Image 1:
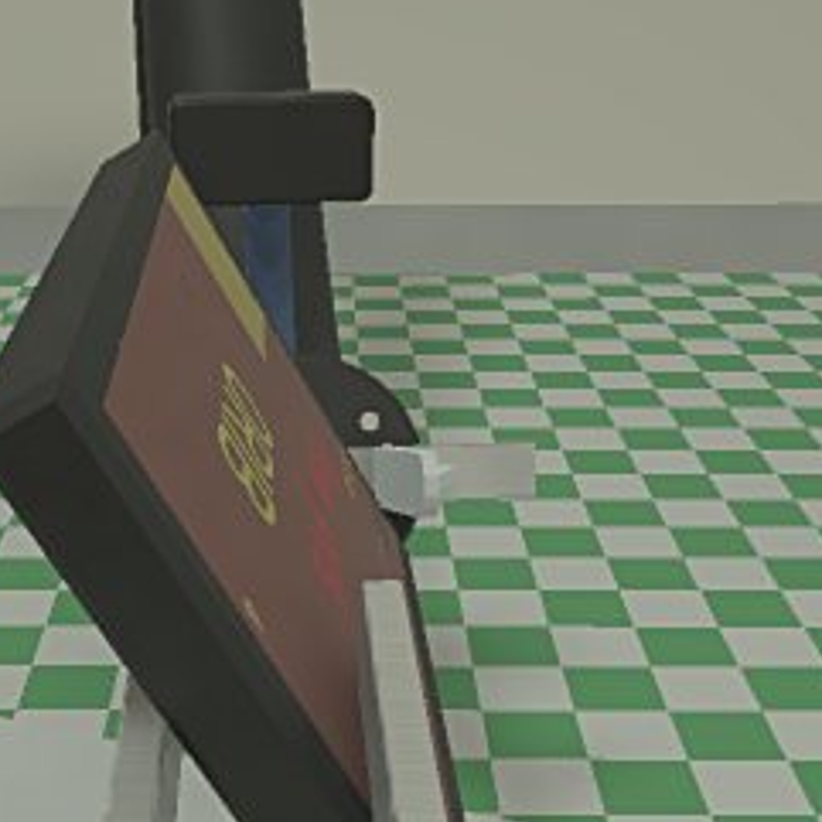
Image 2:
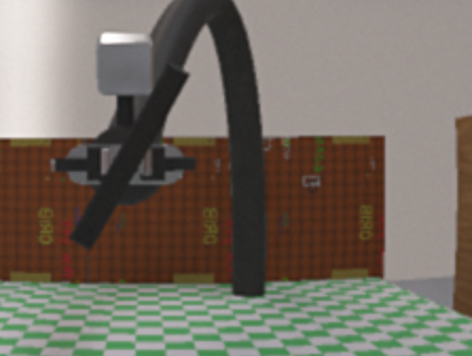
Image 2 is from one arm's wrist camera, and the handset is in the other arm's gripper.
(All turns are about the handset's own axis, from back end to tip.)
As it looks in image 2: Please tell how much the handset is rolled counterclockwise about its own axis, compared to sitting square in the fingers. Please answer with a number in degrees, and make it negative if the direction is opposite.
-30

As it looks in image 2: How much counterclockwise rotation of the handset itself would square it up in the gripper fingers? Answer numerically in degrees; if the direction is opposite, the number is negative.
30

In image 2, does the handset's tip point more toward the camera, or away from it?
Toward
